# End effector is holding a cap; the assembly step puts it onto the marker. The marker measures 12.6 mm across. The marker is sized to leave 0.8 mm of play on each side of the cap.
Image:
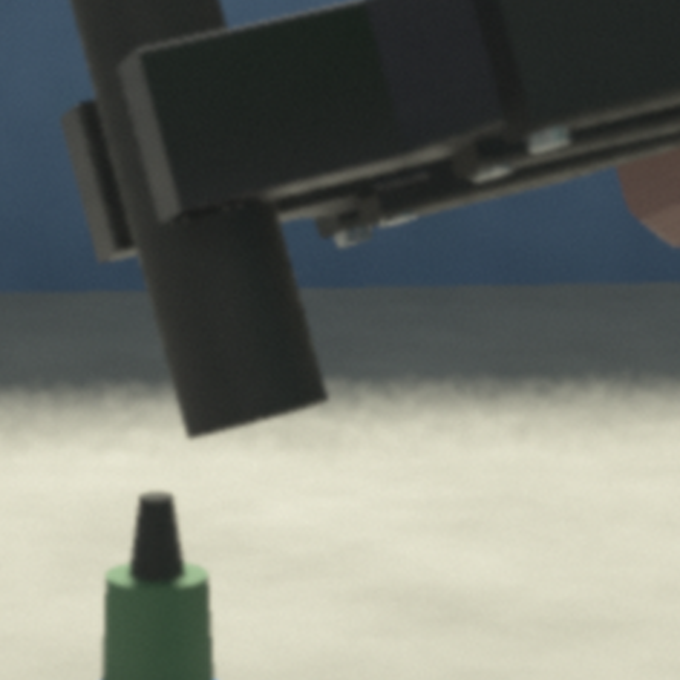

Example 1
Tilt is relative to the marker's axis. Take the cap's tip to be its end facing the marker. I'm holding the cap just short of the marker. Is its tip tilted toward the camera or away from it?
Toward the camera.

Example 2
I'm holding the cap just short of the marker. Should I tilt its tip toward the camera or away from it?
Away from the camera.

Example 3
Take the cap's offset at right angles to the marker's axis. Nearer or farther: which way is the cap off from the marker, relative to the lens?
Farther

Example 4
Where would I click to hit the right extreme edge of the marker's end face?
(173, 495)

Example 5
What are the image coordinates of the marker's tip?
(156, 495)

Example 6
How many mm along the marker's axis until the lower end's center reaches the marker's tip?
7.8 mm

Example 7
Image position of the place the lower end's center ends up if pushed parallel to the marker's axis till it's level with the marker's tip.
(258, 490)
